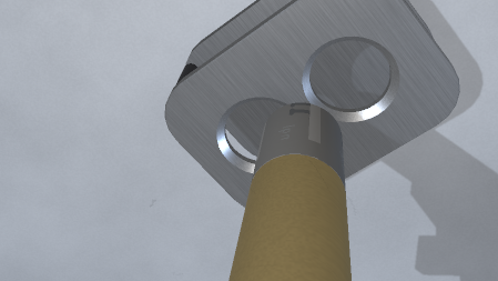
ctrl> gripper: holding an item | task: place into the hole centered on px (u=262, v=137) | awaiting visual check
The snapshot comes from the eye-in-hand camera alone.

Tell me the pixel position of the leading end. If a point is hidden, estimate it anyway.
(302, 137)

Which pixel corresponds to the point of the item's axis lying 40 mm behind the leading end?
(292, 265)

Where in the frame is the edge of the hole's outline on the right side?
(301, 140)

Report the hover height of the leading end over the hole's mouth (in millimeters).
8.8 mm

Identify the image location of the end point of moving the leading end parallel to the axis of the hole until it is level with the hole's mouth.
(302, 118)

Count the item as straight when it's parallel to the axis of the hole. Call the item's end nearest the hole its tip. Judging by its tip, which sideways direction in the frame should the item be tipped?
Left

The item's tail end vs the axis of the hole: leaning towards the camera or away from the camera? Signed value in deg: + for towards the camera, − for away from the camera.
4

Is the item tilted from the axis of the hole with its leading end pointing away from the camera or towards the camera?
away

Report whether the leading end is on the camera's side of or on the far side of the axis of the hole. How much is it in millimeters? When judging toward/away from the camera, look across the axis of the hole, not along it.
camera's side, 7.4 mm
